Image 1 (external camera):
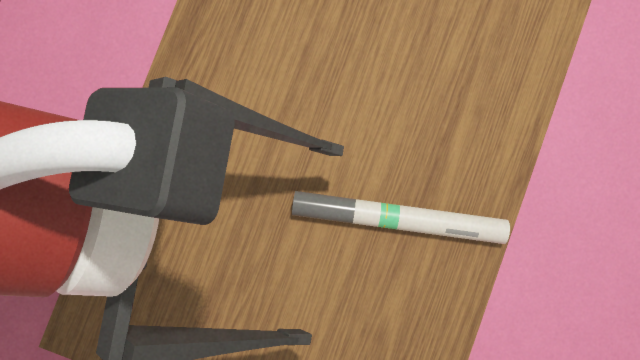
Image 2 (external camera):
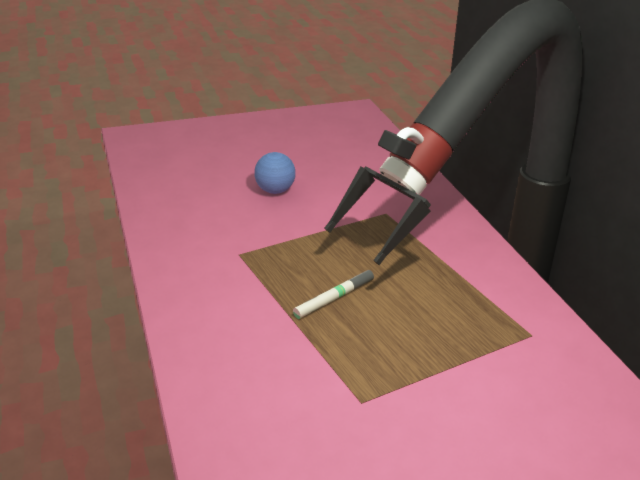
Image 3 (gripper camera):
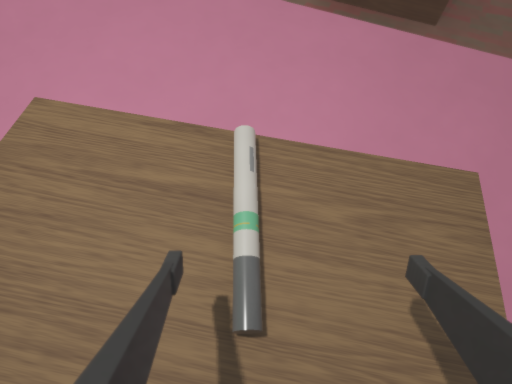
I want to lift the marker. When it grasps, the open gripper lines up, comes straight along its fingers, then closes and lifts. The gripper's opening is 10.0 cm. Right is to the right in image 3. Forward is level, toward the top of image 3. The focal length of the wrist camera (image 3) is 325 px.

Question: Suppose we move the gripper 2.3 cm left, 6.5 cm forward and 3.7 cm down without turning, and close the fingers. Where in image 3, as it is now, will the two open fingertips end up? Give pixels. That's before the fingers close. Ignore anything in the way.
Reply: (168, 182) and (323, 186)

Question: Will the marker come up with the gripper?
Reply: No.

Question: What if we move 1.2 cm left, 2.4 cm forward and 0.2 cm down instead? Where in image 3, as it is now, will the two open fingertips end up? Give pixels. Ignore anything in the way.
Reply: (163, 216) and (368, 220)

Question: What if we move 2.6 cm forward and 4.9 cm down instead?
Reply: (200, 247) and (362, 250)

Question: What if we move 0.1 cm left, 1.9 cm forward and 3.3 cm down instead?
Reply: (195, 248) and (372, 251)
